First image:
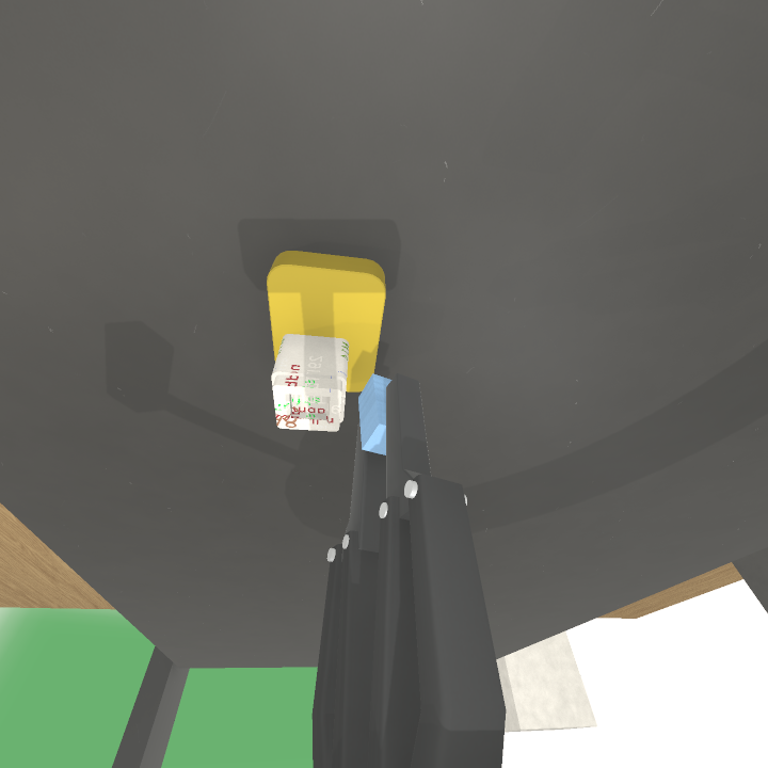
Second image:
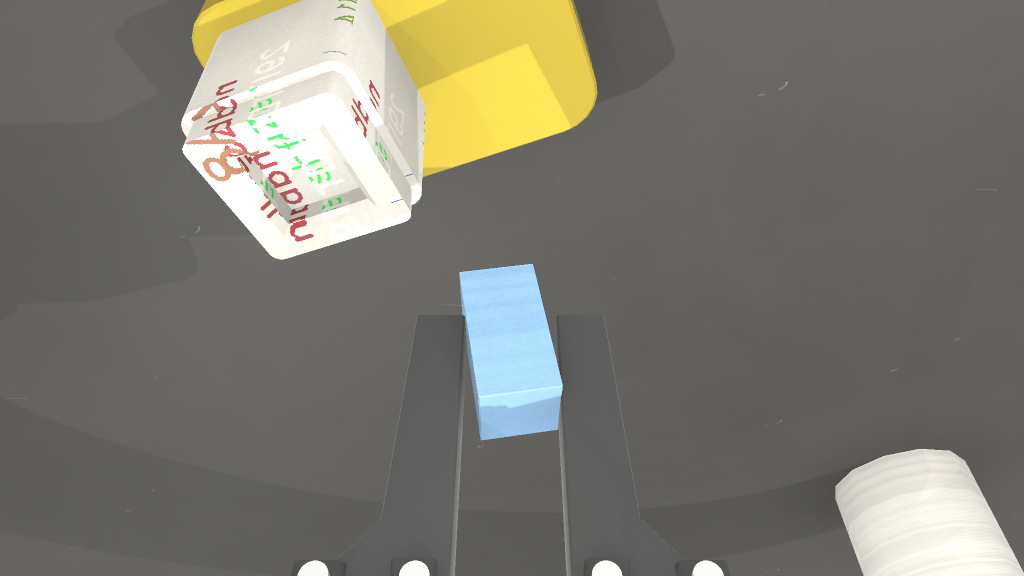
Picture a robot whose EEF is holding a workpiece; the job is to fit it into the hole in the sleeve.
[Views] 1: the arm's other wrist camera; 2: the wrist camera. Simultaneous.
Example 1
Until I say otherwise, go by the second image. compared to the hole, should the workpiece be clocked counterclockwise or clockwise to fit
counterclockwise

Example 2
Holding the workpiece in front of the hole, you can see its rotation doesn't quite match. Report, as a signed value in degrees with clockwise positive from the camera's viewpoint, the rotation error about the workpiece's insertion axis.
+20 degrees

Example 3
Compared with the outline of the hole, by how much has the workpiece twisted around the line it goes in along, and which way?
Clockwise, 20°.

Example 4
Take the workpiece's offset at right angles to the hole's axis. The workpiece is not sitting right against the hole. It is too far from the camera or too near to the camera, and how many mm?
Too far from the camera, by 16.7 mm.

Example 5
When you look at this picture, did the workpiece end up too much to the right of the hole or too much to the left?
right

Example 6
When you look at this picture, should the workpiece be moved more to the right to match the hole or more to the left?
left

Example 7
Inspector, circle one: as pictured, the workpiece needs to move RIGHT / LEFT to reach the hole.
Left

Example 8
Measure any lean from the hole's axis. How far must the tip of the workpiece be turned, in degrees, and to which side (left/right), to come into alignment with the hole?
6 degrees, right
